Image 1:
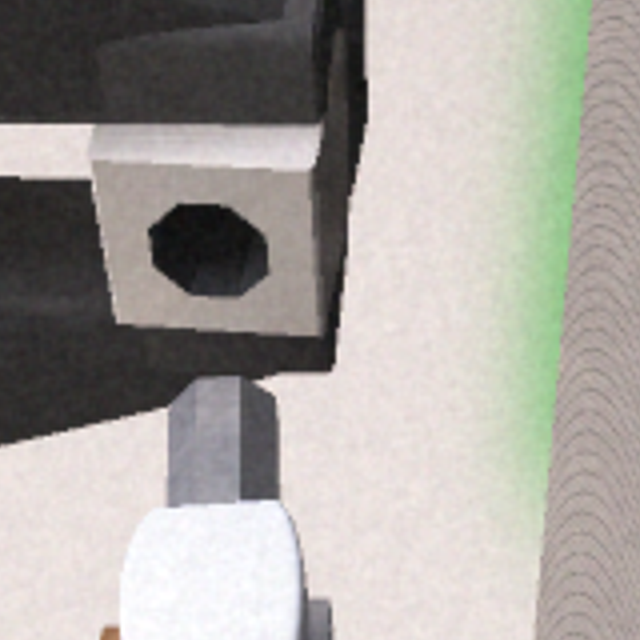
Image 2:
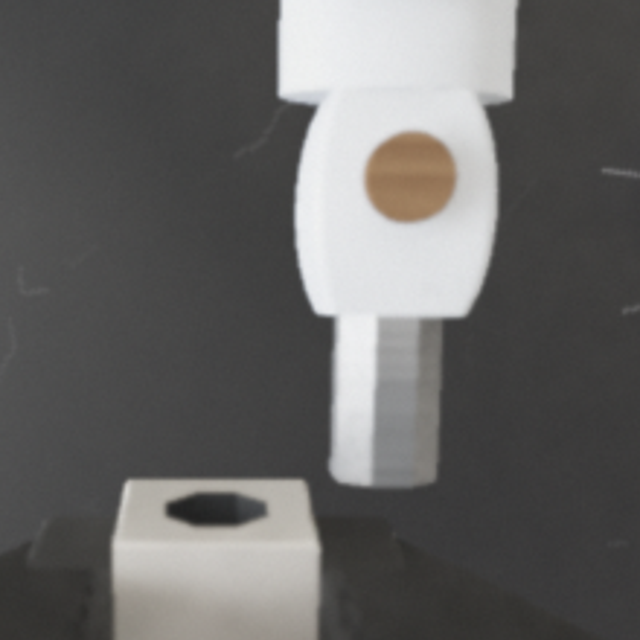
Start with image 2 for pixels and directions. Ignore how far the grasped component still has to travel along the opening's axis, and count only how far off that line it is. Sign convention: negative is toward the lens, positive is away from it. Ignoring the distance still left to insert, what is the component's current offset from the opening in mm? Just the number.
1.5

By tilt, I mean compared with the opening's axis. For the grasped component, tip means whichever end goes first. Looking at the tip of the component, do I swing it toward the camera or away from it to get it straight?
Away

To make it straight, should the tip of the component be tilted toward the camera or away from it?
The tip should be tilted 10° away from the camera.

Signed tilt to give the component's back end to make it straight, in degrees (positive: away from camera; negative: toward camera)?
-10°

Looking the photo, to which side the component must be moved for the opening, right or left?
Left

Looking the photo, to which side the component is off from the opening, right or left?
Right

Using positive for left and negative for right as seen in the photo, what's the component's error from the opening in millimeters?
-14.7 mm
